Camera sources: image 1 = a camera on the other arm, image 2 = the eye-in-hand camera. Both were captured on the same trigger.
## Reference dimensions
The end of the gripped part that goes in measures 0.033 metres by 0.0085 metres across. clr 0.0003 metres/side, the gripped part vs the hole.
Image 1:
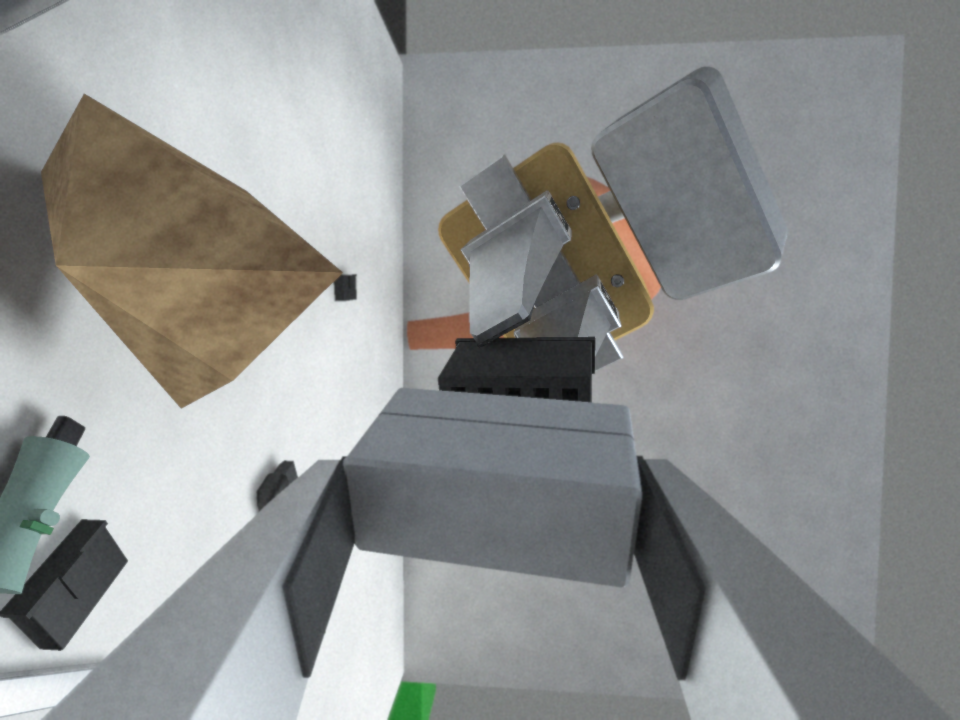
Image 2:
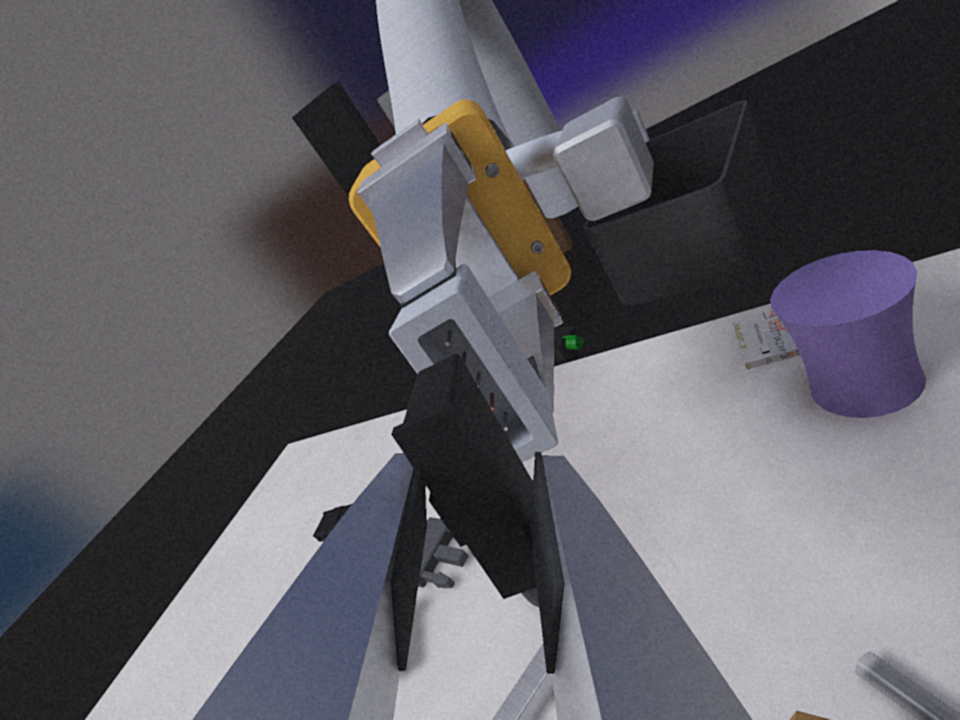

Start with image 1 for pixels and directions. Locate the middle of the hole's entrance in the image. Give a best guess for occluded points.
(508,437)
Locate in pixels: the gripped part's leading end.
(513,394)
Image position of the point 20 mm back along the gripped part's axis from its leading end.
(524,357)
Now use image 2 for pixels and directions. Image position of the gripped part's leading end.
(480,434)
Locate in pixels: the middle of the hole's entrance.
(477,391)
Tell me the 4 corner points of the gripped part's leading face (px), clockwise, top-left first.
(416,372), (458,351), (539,490), (500,506)
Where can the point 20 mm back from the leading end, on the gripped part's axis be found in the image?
(478,504)
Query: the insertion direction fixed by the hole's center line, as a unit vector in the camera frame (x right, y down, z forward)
[0.03, -0.40, 0.92]
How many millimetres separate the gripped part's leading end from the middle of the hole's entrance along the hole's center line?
16.0 mm
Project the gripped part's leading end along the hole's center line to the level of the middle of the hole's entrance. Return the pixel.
(483,394)
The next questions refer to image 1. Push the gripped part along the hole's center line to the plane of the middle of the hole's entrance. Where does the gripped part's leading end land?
(501,433)
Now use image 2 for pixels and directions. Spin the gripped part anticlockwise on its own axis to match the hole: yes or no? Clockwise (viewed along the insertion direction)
yes
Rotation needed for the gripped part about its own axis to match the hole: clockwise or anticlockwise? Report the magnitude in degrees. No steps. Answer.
anticlockwise, 4°
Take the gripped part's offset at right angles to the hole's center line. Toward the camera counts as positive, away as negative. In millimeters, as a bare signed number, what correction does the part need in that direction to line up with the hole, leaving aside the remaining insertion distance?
0.7
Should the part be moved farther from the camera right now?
No
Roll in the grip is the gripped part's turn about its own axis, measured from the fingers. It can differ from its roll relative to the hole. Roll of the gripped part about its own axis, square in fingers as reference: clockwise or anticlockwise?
anticlockwise
